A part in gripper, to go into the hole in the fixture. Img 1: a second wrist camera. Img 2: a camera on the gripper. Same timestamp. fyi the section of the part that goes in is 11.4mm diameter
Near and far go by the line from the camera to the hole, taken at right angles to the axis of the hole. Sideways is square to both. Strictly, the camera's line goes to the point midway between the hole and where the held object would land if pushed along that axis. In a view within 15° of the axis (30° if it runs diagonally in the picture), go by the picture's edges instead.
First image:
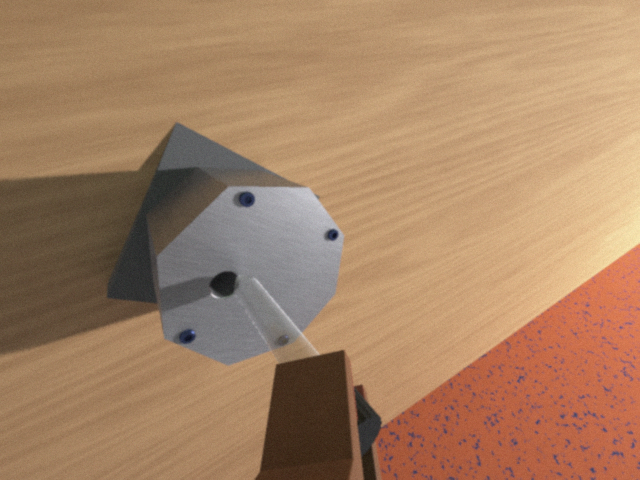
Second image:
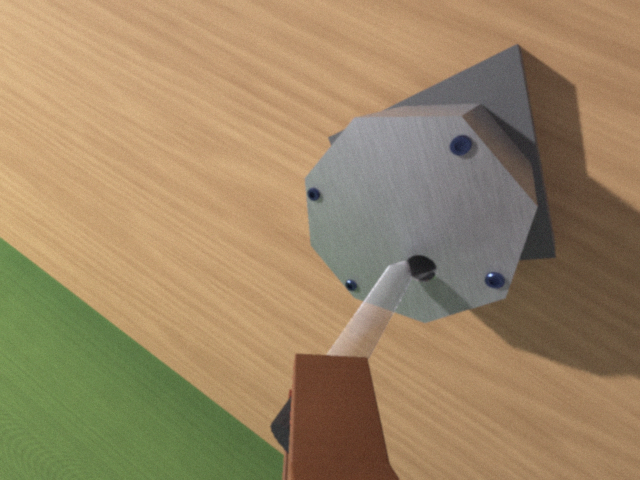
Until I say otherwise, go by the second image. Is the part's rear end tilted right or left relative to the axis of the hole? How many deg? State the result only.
0.0°
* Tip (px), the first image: [239, 277]
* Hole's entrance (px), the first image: [225, 284]
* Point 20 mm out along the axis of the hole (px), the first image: [238, 306]
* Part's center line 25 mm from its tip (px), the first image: [259, 304]
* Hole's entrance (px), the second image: [420, 268]
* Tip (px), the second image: [405, 263]
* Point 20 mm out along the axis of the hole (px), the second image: [408, 293]
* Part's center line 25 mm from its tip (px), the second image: [386, 294]
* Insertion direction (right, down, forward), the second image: [0.54, -0.43, 0.72]
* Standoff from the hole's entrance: 0.18 cm
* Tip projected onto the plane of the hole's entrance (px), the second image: [406, 261]
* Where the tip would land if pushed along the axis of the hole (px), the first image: [237, 276]
